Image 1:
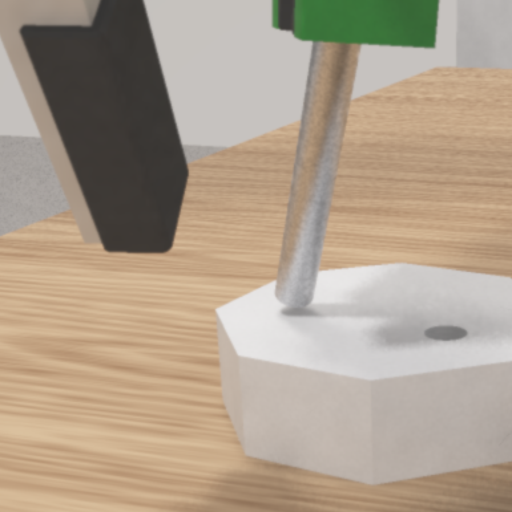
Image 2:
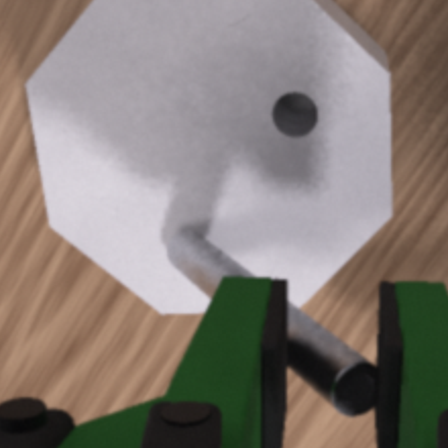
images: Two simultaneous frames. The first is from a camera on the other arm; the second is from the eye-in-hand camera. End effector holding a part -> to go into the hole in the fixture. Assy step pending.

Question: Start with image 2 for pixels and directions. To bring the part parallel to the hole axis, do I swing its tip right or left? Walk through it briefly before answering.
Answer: Tip at (187, 250)
50 mm back along its center line: (292, 336)
If it were straight, that would be at (139, 379)
The difference has a component of 134.5 px right
At about 6.94 px/mm, that's 134.5 / 6.94 = 19.4 mm
Its tail end leans asin(19.4 / 50) = 23° that way, so its tip points left
So: Right
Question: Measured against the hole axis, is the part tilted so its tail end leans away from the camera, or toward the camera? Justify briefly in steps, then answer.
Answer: Tip at (187, 250)
50 mm back along its center line: (292, 336)
If it were straight, that would be at (139, 379)
The difference has a component of 65.6 px toward the camera
At about 6.06 px/mm, that's 65.6 / 6.06 = 10.8 mm
Its tail end leans asin(10.8 / 50) = 12° that way, so its tip points away from the camera
So: Toward
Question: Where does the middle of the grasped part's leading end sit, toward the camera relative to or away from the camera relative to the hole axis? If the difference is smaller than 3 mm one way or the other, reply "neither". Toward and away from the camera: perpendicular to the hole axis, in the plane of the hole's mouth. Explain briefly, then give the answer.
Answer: Image 2: tip at (187, 250), hole at (295, 115)
Image 1: tip at (294, 294), hole at (445, 332)
Let g be the gap along the axis, d the offset away from image 2's camera, and s the offset to the right in image 2
s ≈ -11.9 mm
In image 2 it looks 28.2 mm out along the axis: 0.25 g + 0.96 d + 0.12 s = 28.2
In image 1 it looks 7.5 mm out along the axis: 0.94 g - 0.35 s = 7.5
Solving: g = 3.5 mm, d = 29.9 mm
So: Away
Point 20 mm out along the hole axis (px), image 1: (446, 229)
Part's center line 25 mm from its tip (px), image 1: (311, 193)
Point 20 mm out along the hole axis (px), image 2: (289, 146)
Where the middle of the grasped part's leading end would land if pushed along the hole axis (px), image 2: (189, 243)
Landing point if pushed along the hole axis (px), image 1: (295, 312)
